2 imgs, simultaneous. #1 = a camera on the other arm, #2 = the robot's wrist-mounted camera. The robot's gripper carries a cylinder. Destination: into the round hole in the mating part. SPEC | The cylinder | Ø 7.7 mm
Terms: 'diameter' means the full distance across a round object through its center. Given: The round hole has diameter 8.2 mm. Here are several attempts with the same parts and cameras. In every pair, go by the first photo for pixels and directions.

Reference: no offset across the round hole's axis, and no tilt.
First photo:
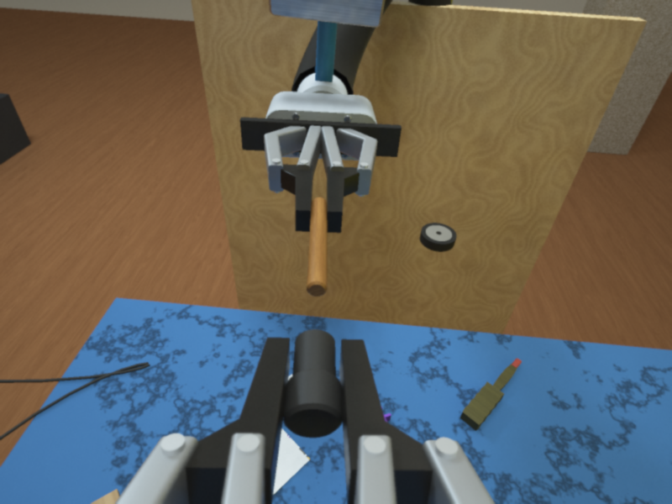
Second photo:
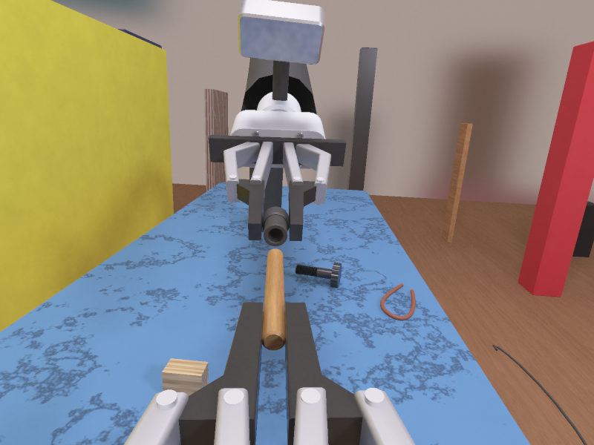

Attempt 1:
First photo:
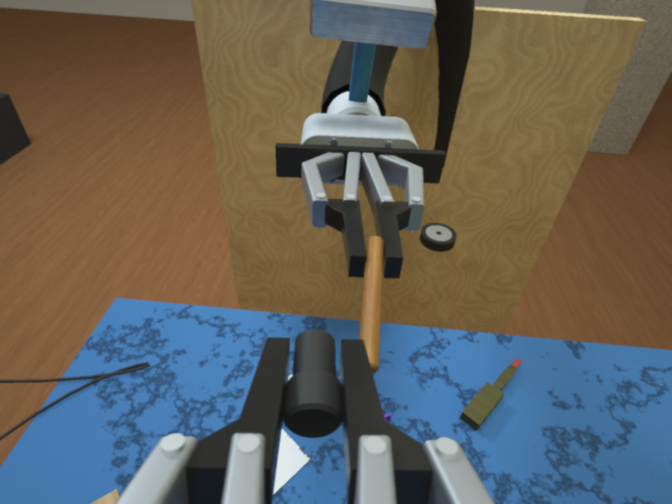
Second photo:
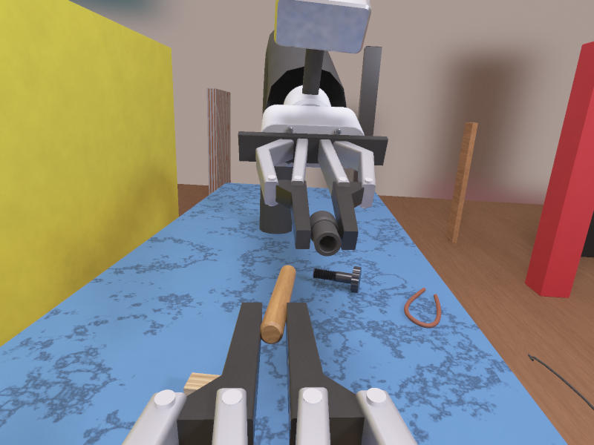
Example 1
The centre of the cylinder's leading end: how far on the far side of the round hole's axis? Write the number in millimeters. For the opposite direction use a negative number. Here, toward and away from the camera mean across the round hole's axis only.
16

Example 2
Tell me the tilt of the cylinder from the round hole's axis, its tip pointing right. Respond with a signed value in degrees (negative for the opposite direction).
-7

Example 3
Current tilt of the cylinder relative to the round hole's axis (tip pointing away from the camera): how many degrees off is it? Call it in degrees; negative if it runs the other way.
9

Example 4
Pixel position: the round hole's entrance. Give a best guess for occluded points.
(315, 342)

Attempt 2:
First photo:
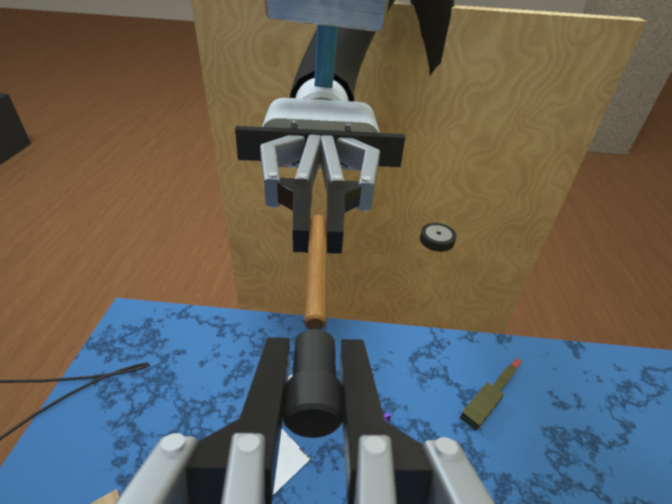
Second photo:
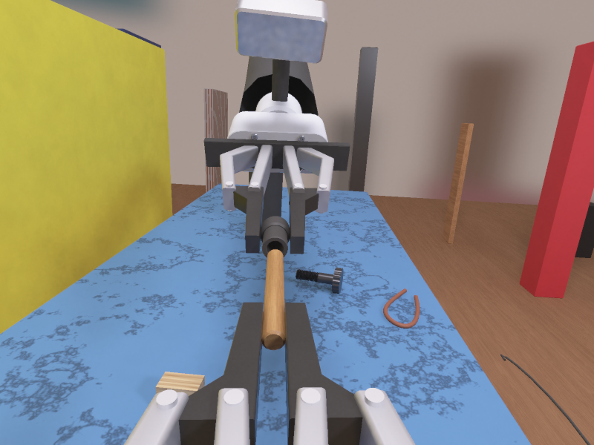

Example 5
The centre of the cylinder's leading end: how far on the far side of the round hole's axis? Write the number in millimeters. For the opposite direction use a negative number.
0

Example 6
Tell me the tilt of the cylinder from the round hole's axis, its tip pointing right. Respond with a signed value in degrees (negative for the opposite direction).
0

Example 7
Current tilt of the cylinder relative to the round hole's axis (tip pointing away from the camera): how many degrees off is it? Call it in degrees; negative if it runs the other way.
0

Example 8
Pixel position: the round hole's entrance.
(315, 342)

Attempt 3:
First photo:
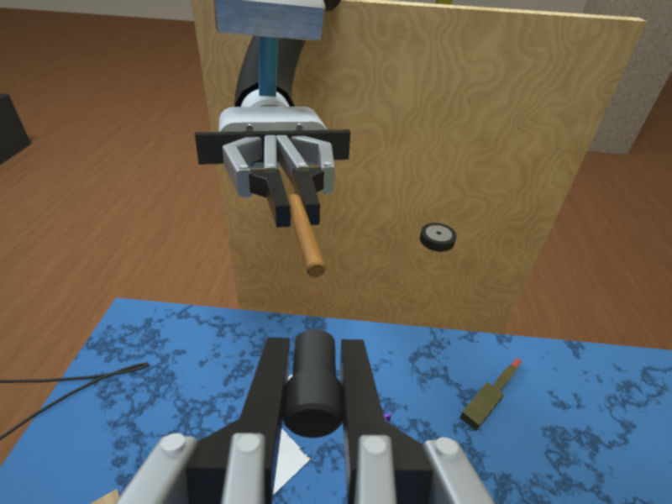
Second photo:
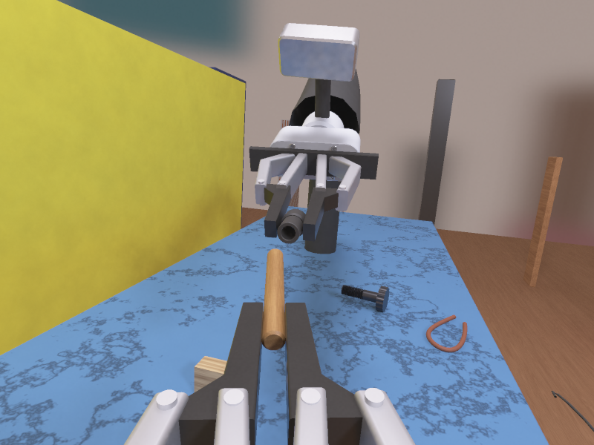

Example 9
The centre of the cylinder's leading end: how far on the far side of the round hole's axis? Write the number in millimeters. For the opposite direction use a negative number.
0

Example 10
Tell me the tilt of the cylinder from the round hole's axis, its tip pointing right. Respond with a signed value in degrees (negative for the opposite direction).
12

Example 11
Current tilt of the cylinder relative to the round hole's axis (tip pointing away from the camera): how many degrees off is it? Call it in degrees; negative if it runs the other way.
-4

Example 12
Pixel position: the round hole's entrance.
(315, 342)
